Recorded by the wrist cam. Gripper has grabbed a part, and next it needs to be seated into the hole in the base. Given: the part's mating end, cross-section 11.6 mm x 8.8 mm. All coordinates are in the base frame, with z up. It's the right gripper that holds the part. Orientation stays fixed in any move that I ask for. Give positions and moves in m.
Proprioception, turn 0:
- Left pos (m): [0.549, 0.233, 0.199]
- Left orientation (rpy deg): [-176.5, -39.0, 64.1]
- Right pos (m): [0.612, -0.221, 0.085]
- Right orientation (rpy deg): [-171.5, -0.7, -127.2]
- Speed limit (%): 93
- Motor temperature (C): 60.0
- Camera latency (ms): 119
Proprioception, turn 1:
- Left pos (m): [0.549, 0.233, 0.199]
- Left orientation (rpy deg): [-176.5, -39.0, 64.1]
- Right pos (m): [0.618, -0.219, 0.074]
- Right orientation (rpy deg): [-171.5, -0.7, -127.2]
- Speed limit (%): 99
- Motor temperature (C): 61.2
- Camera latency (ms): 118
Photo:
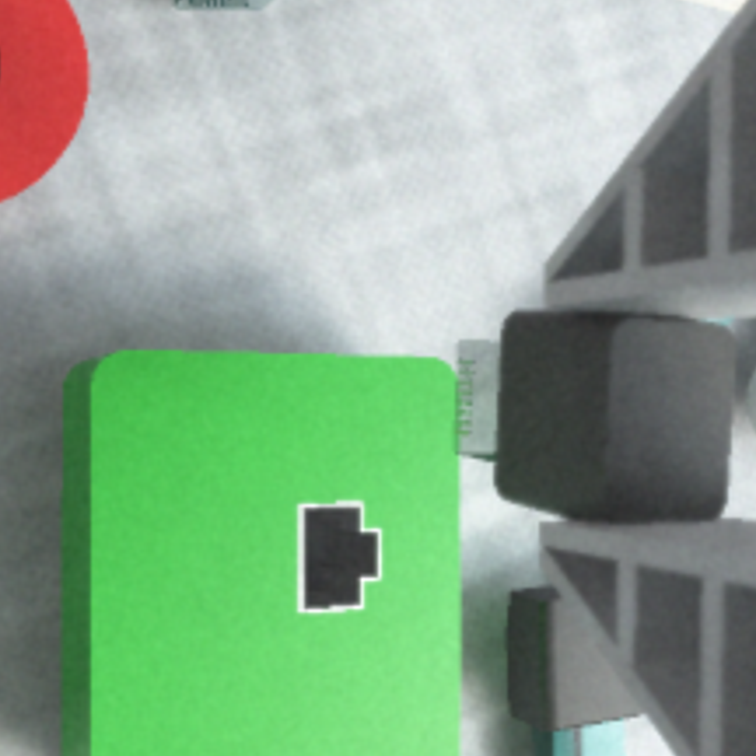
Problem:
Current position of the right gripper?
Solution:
[0.618, -0.219, 0.074]
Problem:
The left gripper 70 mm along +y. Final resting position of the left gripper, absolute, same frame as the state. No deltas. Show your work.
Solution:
Now at [0.549, 0.233, 0.199]
Move by [0.000, 0.070, 0.000]
x: 0.549 + 0.000 = 0.549
y: 0.233 + 0.070 = 0.303
z: 0.199 + 0.000 = 0.199
So: [0.549, 0.303, 0.199]
